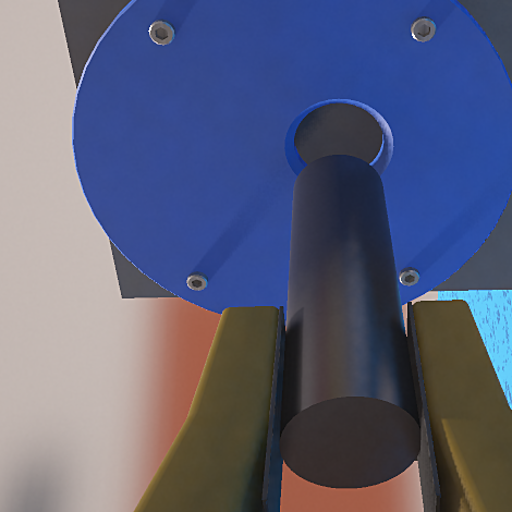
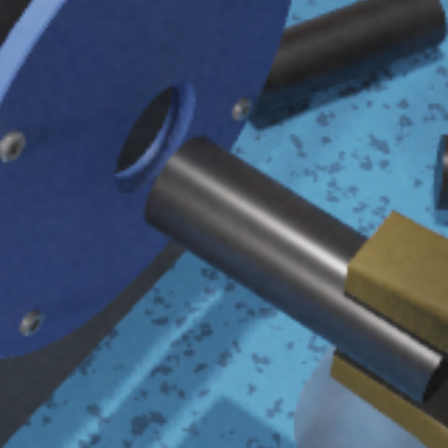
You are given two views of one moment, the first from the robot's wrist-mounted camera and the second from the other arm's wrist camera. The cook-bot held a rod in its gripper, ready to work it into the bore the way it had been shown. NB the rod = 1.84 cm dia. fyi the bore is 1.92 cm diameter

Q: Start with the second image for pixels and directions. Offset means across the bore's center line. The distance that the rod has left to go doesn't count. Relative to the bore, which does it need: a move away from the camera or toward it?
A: away
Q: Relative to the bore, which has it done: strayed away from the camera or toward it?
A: toward
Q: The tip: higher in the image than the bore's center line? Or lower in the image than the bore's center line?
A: lower
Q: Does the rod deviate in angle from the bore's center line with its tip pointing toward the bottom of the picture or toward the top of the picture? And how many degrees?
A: 0 degrees
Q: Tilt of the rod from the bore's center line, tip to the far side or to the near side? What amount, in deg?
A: 0 degrees
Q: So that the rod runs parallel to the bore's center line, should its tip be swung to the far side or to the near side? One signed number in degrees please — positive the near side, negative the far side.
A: 0
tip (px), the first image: (338, 193)
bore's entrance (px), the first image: (339, 147)
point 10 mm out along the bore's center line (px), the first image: (340, 173)
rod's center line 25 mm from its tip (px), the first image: (342, 277)
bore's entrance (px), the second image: (156, 138)
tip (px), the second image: (177, 180)
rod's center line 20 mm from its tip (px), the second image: (270, 239)
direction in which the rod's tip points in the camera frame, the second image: [-0.81, -0.49, 0.31]
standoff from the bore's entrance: 8.9 mm
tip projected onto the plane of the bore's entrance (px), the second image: (137, 155)
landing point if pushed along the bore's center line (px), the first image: (337, 169)
